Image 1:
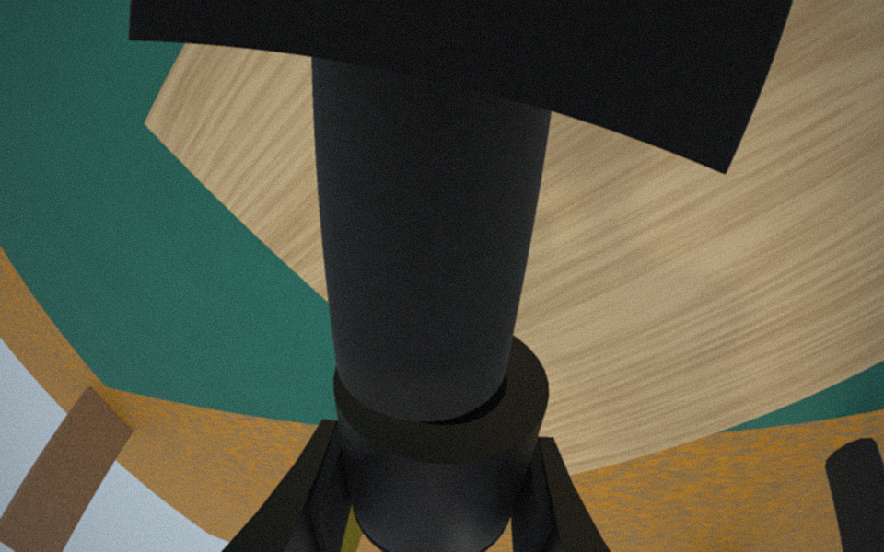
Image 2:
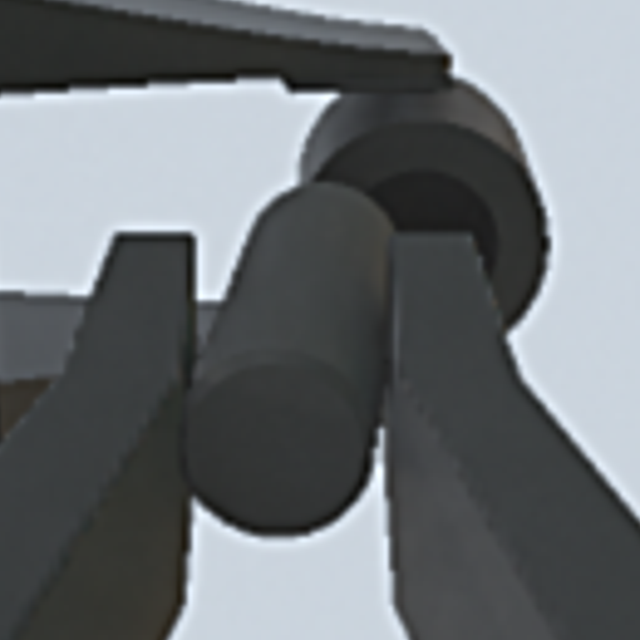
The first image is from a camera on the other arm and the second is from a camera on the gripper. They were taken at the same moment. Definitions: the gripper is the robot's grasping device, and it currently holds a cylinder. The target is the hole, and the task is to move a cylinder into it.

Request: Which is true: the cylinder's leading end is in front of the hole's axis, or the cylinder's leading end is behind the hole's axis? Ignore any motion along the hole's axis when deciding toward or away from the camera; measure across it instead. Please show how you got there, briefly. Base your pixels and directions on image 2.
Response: Image 2: tip at (322, 255), hole at (420, 246)
Image 1: tip at (421, 361), hole at (442, 375)
Let g be the gap along the axis, d the offset away from image 2's camera, and s the offset to the right in image 2
s ≈ -9.5 mm
In image 2 it looks -0.3 mm out along the axis: 0.27 g + 0.96 d + 0.08 s = -0.3
In image 1 it looks 1.1 mm out along the axis: 0.73 g + 0.04 d + 0.68 s = 1.1
Solving: g = 10.5 mm, d = -2.5 mm
=> In front
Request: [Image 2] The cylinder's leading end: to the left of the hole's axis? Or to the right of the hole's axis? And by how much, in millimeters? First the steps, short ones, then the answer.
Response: Tip at (322, 255), hole at (420, 246)
Gap along the axis ≈ 10.5 mm
Pushed straight in, it lands at (323, 226)
Its miss has a component of 96.3 px to the left
Scale that way ≈ 10.12 px/mm
Offset = 96.3 / 10.12 = 9.5 mm
=> Left, 9.5 mm
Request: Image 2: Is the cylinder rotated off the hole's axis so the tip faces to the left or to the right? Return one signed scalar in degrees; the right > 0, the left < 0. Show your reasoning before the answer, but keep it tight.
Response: Tip at (322, 255)
50 mm back along its center line: (275, 445)
If it were straight, that would be at (316, 444)
The difference has a component of 41.2 px to the left
At about 13.96 px/mm, that's 41.2 / 13.96 = 3.0 mm
Its back end leans asin(3.0 / 50) = 3° that way, so its tip points to the right
=> 3
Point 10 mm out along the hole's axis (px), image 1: (447, 306)
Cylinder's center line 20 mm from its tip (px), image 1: (430, 133)
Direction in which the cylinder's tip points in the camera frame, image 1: [-0.06, 0.83, 0.56]
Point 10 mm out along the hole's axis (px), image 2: (424, 274)
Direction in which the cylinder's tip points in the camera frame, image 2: [0.08, -0.27, 0.96]
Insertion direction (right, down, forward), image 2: [0.02, -0.27, 0.96]
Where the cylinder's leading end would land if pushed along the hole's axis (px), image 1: (418, 437)
